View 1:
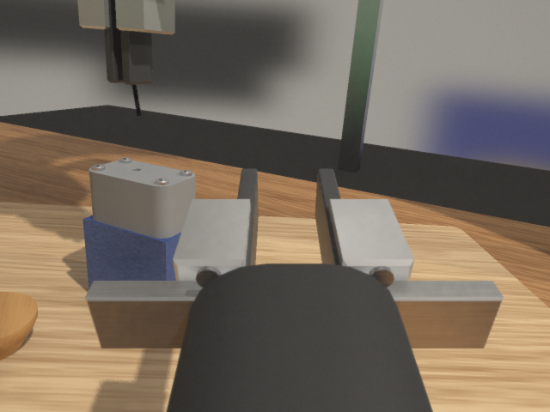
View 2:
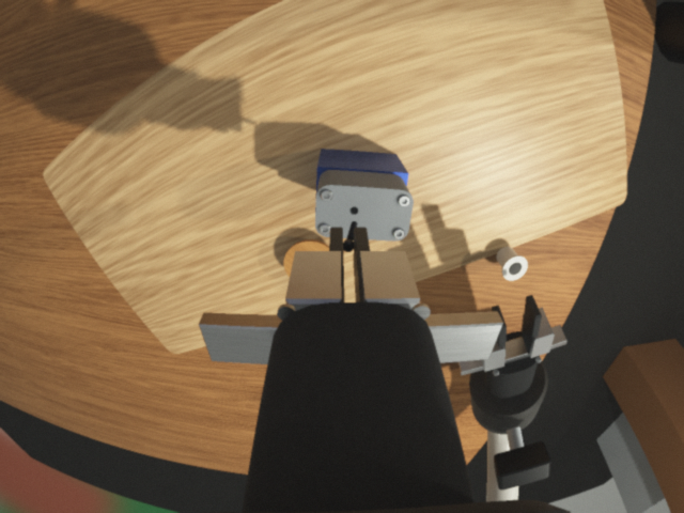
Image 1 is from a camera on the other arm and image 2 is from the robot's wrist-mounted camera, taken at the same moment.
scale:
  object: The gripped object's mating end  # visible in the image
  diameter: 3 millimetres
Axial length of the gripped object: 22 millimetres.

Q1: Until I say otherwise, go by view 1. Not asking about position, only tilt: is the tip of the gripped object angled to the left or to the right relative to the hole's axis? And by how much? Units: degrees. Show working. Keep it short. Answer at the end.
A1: Tip at (139, 116)
10 mm back along its center line: (136, 96)
If it were straight, that would be at (138, 96)
The difference has a component of 2.6 px to the left
At about 2.05 px/mm, that's 2.6 / 2.05 = 1.3 mm
Its rear end leans asin(1.3 / 10) = 7° that way, so its tip points to the right
So: 7° right
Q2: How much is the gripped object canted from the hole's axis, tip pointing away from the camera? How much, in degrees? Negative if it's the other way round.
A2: -6
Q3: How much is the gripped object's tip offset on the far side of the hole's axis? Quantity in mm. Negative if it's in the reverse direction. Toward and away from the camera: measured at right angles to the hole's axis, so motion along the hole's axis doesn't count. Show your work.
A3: View 1: tip at (139, 116), hole at (136, 169)
View 2: tip at (354, 223), hole at (354, 210)
Let g be the gap along the axis, d the offset away from view 1's camera, and s the offset to the right in view 1
s ≈ 2.6 mm
In view 1 it looks 27.4 mm out along the axis: 0.96 g + 0.27 d = 27.4
In view 2 it looks 5.9 mm out along the axis: 0.41 g - 0.78 d - 0.48 s = 5.9
Solving: g = 27.1 mm, d = 5.1 mm
So: 5.1
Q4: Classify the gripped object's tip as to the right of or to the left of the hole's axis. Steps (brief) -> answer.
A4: Tip at (139, 116), hole at (136, 169)
Gap along the axis ≈ 27.1 mm
Pushed straight in, it lands at (141, 167)
Its miss has a component of 5.0 px to the right
Scale that way ≈ 1.96 px/mm
Offset = 5.0 / 1.96 = 2.6 mm
So: Right
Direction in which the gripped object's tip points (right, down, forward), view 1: [0.08, 0.95, 0.29]
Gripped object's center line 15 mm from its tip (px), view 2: (350, 239)
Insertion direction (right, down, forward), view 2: [0.00, -0.52, 0.85]
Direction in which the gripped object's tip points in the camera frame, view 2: [0.16, -0.52, 0.84]
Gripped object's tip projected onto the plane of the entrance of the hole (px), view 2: (352, 201)
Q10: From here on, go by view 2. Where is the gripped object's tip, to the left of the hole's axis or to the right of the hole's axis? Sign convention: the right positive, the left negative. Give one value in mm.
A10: -0.4
